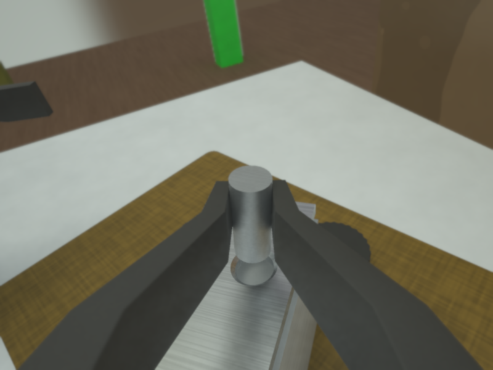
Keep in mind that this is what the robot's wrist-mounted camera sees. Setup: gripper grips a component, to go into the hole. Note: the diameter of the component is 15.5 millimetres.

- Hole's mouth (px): (253, 265)
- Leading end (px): (252, 248)
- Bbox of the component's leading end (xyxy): [234, 234, 270, 263]
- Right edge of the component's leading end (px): (270, 245)
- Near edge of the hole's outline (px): (257, 281)
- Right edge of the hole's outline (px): (273, 261)
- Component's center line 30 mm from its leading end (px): (250, 194)
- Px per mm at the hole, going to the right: 2.3
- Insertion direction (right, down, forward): [0.13, 0.77, 0.62]
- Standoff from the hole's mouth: 11.2 mm
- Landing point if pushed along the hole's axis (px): (255, 264)
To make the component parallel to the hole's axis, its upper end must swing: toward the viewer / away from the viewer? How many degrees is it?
Away, 1°
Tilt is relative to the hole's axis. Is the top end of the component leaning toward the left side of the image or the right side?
Right side
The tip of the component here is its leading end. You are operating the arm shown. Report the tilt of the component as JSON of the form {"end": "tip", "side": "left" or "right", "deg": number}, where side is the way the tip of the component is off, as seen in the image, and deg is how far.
{"end": "tip", "side": "left", "deg": 6}
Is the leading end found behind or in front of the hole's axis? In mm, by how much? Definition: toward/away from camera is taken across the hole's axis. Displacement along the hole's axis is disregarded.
Behind, 0.2 mm
